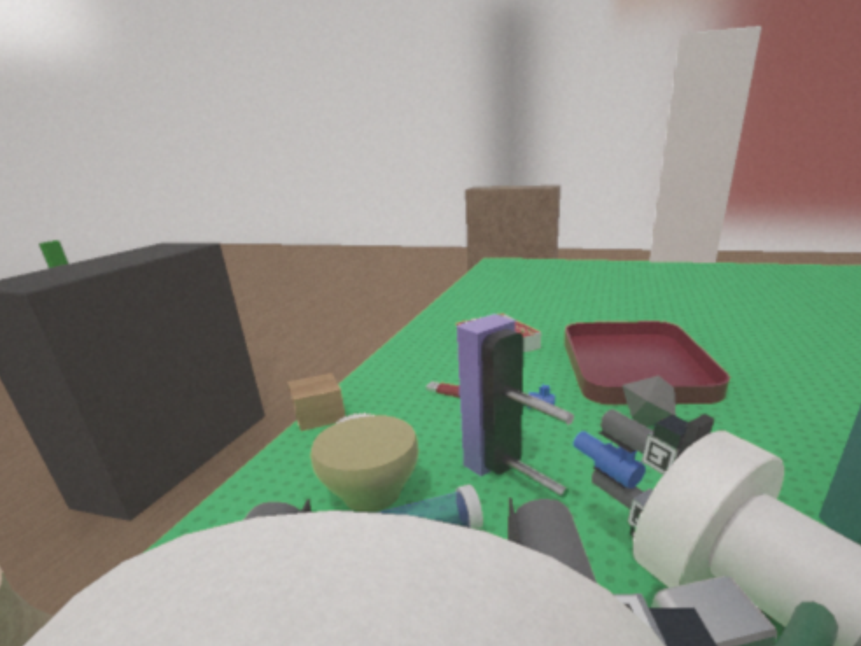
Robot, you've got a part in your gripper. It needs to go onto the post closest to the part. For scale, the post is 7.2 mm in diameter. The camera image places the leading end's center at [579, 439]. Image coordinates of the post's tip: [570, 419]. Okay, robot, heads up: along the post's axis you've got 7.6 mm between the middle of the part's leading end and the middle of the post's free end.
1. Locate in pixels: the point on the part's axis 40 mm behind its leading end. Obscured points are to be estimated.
[635, 475]
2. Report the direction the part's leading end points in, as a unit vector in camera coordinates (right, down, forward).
[-0.57, -0.42, 0.70]
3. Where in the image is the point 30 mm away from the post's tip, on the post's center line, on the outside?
[613, 438]
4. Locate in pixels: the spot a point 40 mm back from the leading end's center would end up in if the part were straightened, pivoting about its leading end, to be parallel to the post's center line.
[640, 468]
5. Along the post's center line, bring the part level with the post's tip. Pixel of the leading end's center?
[569, 434]
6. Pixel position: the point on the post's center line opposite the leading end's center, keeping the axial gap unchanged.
[580, 423]
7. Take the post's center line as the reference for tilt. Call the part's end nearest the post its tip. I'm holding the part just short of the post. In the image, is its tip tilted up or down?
Up
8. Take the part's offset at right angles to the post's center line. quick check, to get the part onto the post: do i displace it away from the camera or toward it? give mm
toward the camera, 7 mm
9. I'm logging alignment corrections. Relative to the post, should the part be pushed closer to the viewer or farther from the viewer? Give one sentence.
It should be pushed closer to the viewer.
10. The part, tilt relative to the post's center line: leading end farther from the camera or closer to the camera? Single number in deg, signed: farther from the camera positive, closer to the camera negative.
3
